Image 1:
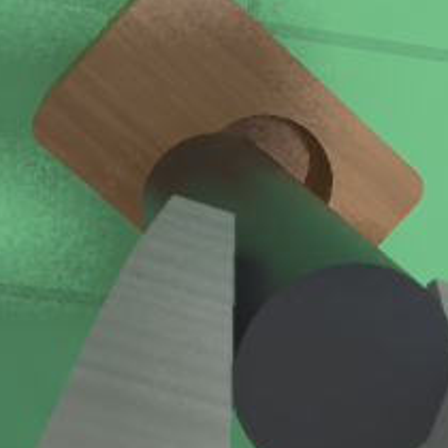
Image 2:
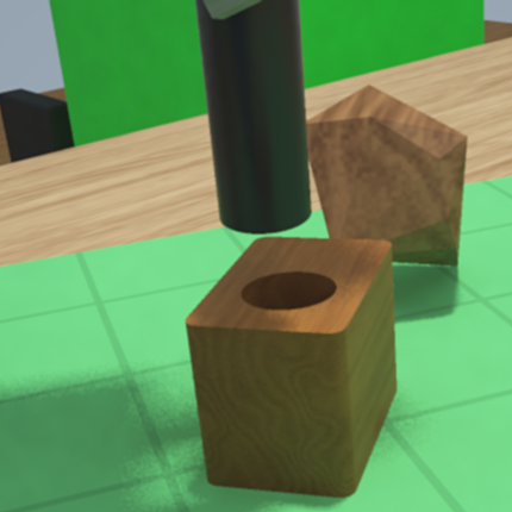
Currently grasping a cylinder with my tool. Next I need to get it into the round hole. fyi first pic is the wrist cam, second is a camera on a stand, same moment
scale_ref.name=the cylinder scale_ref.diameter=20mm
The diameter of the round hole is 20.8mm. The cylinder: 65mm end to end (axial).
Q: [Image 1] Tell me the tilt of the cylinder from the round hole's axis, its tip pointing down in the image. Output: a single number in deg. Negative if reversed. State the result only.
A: -2
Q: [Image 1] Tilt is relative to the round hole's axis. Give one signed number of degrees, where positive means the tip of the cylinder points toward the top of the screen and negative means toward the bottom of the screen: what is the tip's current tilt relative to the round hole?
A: 2
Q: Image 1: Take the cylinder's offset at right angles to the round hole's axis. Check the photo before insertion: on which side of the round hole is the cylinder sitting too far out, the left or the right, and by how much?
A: The left, 9 mm
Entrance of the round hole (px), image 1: [263, 183]
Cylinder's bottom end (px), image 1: [214, 205]
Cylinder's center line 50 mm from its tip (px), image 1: [304, 319]
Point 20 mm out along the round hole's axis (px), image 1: [281, 210]
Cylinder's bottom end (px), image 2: [265, 213]
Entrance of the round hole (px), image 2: [288, 290]
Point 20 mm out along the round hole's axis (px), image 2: [281, 201]
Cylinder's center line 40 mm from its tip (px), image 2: [249, 26]
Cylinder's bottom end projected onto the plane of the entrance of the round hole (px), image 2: [271, 277]
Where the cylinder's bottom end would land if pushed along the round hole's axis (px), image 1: [206, 185]
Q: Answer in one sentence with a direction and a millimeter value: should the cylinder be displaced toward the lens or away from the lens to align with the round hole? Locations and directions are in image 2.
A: It should be displaced 8 mm toward the lens.
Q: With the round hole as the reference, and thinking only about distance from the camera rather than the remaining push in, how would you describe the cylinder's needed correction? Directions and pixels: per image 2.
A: Closer to the camera
